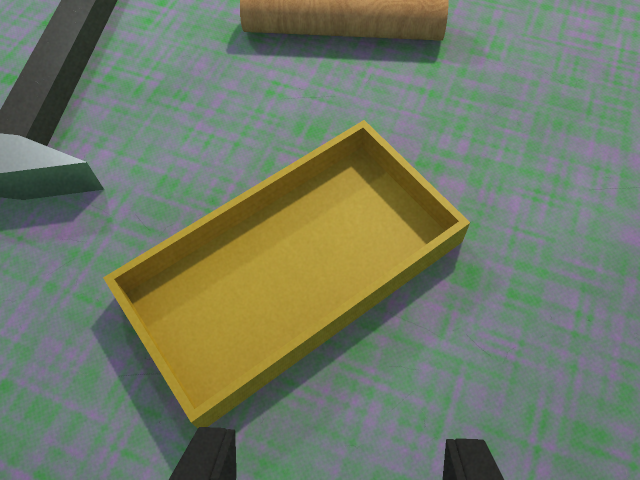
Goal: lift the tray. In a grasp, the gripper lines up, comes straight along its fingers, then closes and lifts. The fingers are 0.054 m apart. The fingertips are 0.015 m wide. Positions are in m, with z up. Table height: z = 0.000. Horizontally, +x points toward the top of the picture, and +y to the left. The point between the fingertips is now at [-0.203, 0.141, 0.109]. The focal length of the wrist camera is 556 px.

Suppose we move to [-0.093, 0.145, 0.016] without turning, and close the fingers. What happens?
A finger hits the tray on the way in.
